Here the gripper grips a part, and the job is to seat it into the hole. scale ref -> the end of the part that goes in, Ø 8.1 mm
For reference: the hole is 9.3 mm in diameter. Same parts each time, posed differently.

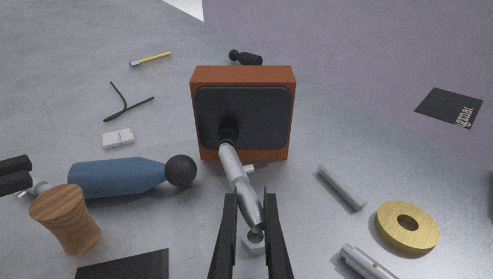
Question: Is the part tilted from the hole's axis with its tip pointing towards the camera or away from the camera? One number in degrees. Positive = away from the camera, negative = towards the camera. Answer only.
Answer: 3.8
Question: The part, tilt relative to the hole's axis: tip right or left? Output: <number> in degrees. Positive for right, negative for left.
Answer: -18.6
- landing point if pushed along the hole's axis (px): [225, 138]
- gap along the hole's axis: 10.9 mm

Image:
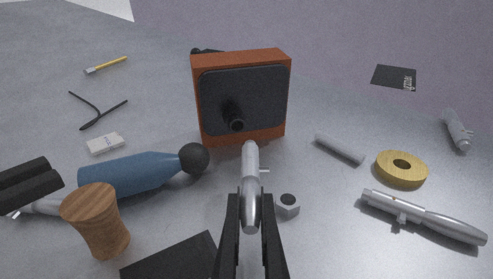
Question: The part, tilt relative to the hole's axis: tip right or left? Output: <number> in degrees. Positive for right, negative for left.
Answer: 14.7
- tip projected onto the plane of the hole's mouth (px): [241, 125]
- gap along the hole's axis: 24.8 mm

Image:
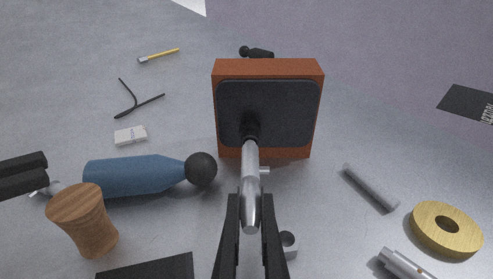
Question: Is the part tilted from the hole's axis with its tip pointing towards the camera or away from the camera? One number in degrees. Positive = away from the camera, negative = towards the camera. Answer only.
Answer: 0.0
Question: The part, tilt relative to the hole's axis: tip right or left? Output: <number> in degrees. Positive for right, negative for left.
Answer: 0.0
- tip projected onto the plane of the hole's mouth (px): [250, 143]
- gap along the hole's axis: 1.3 mm

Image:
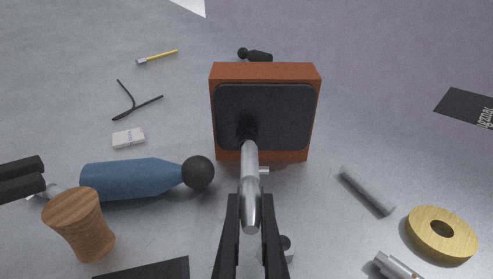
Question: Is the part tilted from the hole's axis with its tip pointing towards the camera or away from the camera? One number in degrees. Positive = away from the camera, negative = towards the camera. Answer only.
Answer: 0.1
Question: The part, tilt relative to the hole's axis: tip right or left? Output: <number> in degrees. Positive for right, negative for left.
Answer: -0.5
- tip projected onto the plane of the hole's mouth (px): [249, 144]
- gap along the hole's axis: 0.2 mm

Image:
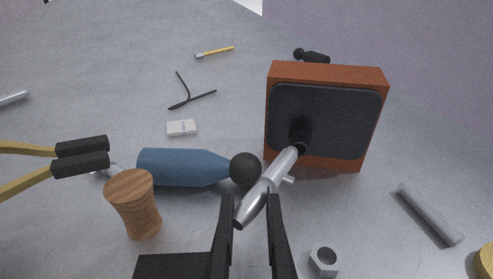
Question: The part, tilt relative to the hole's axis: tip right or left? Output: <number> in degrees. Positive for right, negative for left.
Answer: 20.4
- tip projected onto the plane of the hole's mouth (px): [292, 149]
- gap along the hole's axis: 2.0 mm

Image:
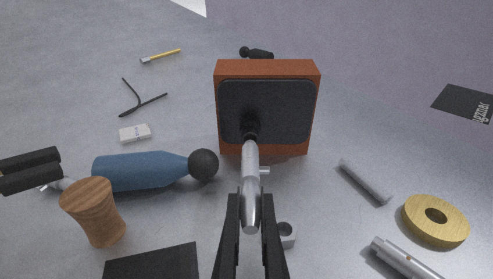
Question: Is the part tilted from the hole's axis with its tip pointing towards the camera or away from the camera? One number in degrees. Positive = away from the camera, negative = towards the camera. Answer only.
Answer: 0.0
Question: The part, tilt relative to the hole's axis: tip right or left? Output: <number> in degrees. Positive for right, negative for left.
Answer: 0.0
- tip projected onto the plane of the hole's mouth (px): [250, 135]
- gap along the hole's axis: 10.2 mm

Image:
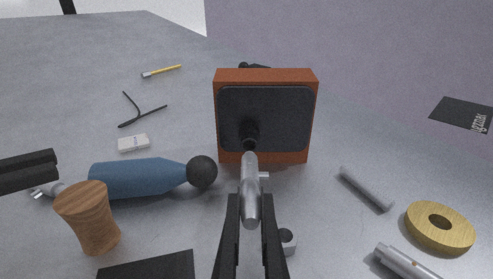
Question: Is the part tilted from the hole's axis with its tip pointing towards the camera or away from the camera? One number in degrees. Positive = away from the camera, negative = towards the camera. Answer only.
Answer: 7.4
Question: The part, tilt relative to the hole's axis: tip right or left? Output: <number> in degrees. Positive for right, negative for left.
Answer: -0.4
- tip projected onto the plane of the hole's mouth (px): [249, 149]
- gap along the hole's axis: 7.3 mm

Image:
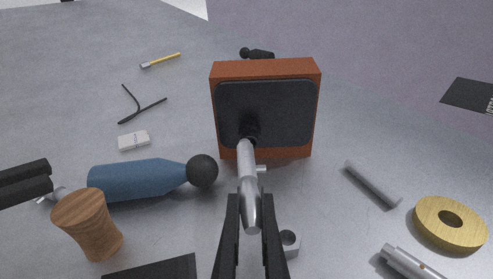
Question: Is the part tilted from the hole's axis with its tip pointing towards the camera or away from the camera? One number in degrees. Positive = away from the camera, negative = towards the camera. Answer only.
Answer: -1.9
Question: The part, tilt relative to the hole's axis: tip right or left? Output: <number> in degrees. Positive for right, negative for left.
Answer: -4.3
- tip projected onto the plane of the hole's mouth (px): [244, 140]
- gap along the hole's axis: 2.4 mm
